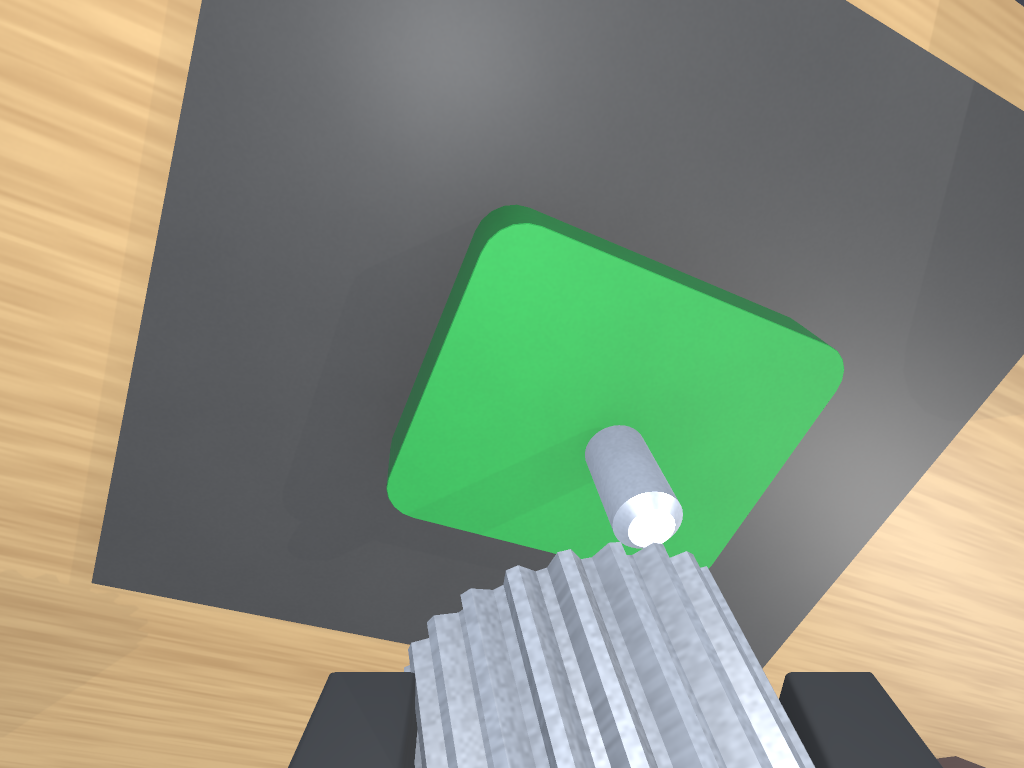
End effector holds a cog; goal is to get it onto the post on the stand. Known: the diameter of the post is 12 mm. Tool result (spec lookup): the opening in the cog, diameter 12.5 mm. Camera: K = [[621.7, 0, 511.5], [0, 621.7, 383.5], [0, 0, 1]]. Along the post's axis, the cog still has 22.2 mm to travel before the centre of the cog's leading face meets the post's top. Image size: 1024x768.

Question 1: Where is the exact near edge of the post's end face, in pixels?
(646, 511)
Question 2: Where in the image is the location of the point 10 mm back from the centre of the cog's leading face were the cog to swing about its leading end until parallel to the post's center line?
(581, 711)
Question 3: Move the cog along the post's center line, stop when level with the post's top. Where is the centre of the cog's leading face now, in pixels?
(537, 522)
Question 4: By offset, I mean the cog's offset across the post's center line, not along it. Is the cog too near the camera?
Yes
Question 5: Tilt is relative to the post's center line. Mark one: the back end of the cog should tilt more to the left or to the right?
left
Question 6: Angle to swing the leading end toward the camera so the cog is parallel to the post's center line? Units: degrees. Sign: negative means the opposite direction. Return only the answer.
-16
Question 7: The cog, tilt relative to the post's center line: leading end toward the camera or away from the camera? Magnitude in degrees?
16° toward
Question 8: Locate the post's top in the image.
(651, 528)
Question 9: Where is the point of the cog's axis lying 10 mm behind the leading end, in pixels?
(589, 721)
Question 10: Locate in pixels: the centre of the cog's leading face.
(564, 638)
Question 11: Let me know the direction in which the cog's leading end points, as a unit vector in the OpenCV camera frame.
[-0.24, -0.65, 0.72]
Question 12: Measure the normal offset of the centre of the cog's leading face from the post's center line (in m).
0.0192
